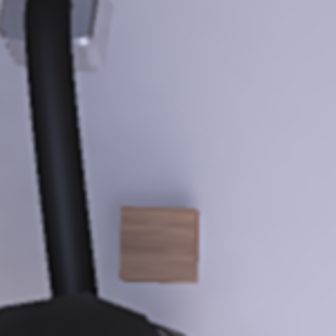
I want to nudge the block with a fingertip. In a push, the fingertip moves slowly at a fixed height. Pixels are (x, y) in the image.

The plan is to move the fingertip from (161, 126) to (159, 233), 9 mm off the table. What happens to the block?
It slides along with almost no turn.

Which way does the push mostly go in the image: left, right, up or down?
down
